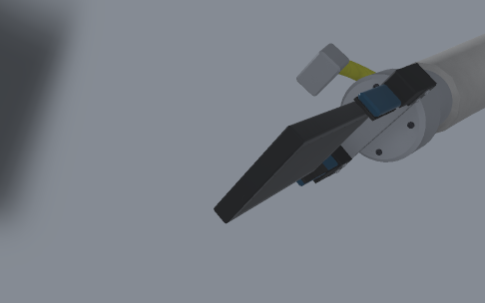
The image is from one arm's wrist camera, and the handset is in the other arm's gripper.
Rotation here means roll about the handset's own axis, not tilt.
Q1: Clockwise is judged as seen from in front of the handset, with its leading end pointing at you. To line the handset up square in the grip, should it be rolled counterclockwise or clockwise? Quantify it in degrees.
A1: clockwise, 2.4 deg
